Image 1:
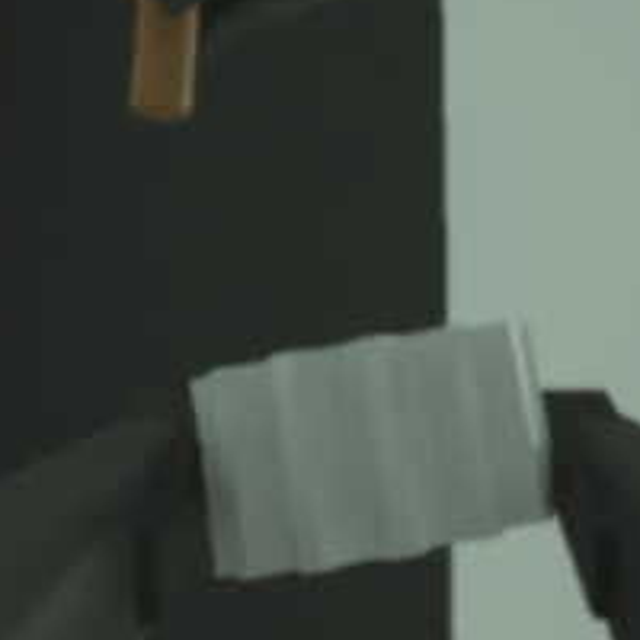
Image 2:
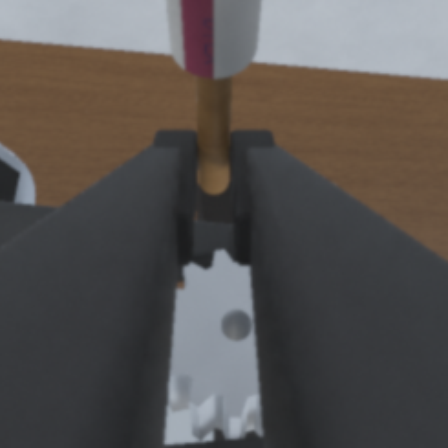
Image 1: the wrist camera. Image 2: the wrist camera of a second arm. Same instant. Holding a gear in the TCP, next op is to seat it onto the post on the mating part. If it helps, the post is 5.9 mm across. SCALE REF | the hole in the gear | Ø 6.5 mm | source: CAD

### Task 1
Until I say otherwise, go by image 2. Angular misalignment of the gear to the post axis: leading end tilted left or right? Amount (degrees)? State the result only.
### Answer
Left, 1 degree

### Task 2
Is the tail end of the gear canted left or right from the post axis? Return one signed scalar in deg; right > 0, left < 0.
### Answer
1

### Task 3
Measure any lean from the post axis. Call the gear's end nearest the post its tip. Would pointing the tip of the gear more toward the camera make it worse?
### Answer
No

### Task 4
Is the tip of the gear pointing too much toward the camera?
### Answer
No

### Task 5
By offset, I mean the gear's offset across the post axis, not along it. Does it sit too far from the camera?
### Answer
No.

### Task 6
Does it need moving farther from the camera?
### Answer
Yes.
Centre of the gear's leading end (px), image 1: (361, 354)
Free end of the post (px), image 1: (160, 112)
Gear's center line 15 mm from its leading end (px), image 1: (386, 504)
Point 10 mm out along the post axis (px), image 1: (153, 208)
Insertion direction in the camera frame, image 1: [0.02, -0.98, 0.22]
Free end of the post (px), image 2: (213, 180)
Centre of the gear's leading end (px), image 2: (236, 324)
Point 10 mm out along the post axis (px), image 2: (213, 200)
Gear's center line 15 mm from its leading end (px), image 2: (235, 355)
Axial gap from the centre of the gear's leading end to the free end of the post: 23.7 mm
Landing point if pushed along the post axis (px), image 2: (240, 290)
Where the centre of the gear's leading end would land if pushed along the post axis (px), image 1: (368, 130)

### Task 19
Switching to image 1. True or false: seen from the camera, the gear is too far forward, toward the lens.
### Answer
False
